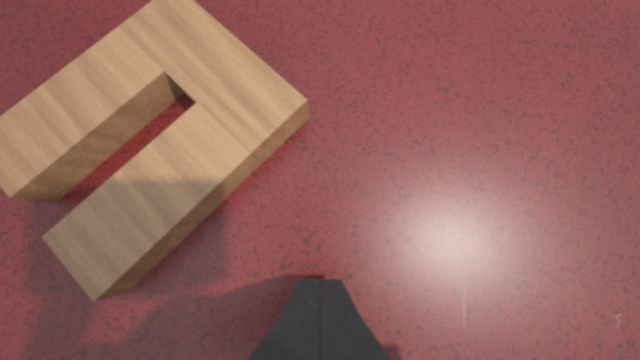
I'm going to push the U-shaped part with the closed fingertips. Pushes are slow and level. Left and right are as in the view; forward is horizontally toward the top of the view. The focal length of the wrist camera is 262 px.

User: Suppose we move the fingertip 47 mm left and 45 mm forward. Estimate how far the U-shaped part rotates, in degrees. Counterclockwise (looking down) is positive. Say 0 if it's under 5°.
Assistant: 0
